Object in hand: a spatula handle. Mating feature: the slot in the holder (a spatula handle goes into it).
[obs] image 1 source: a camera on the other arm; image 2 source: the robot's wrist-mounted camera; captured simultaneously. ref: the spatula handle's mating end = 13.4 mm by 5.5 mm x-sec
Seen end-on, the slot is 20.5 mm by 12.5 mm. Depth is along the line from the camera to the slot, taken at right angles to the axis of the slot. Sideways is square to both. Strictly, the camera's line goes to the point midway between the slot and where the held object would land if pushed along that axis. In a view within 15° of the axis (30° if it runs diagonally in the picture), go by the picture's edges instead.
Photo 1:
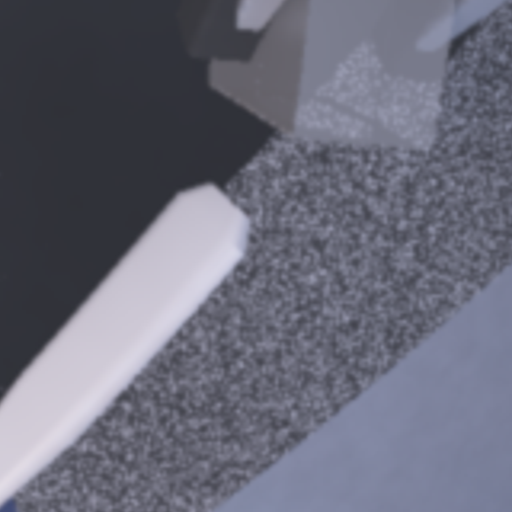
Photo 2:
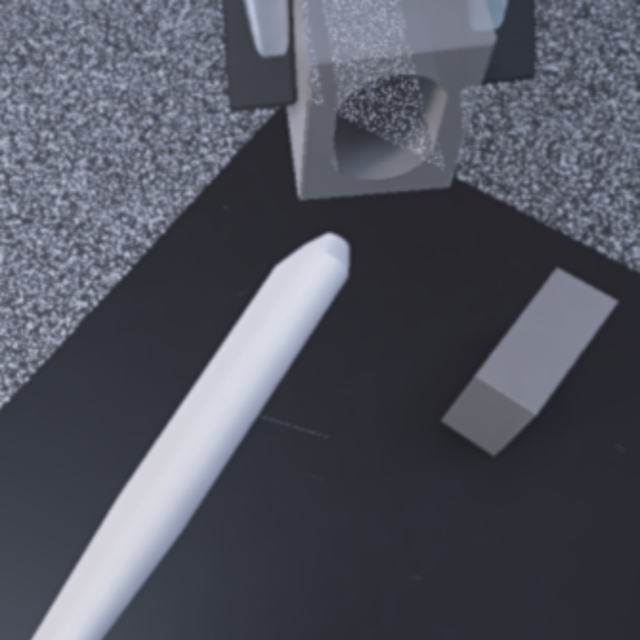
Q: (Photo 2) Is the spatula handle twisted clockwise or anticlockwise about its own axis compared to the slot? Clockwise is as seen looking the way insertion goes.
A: Clockwise

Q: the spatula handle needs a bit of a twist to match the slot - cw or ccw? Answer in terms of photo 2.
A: ccw

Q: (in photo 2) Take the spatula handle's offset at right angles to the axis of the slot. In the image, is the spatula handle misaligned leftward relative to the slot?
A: Yes

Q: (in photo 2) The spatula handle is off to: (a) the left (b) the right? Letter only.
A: a

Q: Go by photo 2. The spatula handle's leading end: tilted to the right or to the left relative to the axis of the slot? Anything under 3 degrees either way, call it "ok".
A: Right

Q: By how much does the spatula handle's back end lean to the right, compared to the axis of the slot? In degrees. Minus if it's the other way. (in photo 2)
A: -34.5

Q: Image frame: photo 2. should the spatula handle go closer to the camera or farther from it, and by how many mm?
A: closer to the camera, 3 mm

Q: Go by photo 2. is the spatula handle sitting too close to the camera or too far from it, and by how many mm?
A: too far from the camera, 3 mm

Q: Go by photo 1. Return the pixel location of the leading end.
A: [230, 201]

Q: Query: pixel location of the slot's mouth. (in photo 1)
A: [314, 115]

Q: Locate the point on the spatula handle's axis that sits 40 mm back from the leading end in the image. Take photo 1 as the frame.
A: [46, 408]

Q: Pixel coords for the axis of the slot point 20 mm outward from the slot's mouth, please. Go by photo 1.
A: [290, 256]

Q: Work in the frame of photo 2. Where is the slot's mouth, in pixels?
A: [385, 131]

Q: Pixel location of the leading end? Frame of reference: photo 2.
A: [326, 247]

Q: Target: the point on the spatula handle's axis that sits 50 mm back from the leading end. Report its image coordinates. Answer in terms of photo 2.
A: [97, 590]

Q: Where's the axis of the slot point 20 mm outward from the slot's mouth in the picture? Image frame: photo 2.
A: [412, 267]

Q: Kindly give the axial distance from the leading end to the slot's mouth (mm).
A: 14 mm

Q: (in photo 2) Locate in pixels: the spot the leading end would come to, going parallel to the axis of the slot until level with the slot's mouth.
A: [313, 159]

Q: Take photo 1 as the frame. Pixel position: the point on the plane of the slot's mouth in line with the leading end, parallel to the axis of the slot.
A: [243, 102]
